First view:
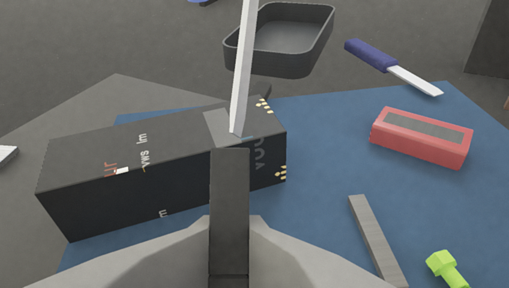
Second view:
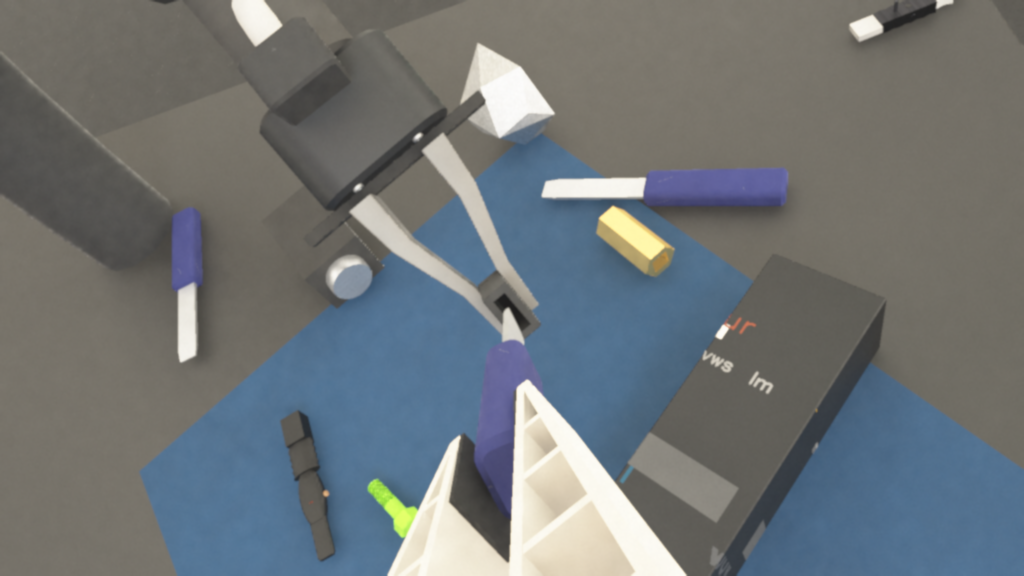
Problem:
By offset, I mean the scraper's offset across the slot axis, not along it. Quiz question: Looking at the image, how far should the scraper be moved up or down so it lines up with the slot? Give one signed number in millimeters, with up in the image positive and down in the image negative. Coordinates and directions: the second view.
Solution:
+2 mm

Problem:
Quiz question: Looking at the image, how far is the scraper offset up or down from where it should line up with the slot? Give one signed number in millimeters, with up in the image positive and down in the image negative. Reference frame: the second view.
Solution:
-2 mm

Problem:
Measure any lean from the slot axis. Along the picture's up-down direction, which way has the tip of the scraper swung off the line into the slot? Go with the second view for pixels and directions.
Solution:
Upward

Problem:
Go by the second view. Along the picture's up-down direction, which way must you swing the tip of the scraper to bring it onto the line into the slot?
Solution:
Downward

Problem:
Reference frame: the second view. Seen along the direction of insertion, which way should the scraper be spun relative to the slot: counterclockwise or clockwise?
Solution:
It should be spun counterclockwise.

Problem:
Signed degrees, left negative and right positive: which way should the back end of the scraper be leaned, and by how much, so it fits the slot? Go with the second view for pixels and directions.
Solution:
+5°

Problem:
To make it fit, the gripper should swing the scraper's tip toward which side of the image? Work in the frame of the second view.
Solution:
Left

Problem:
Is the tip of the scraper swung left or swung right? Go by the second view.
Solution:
It's swung right.

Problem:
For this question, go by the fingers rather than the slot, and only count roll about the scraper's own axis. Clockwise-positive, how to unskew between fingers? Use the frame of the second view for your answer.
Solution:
-15°

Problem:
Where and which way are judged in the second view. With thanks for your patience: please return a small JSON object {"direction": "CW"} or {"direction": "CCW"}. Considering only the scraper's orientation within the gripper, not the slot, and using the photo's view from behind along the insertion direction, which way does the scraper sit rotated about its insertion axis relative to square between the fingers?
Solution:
{"direction": "CW"}
